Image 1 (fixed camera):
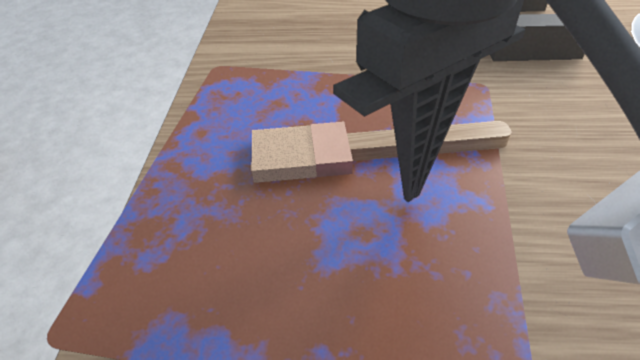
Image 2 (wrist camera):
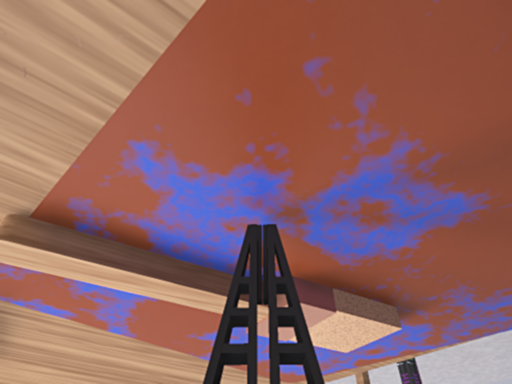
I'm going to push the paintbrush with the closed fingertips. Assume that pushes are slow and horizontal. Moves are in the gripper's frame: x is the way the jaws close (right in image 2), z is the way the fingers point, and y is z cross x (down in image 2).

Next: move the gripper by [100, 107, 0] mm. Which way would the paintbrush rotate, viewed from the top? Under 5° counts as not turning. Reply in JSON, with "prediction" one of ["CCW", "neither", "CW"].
{"prediction": "neither"}

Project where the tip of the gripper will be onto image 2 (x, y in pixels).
[429, 333]
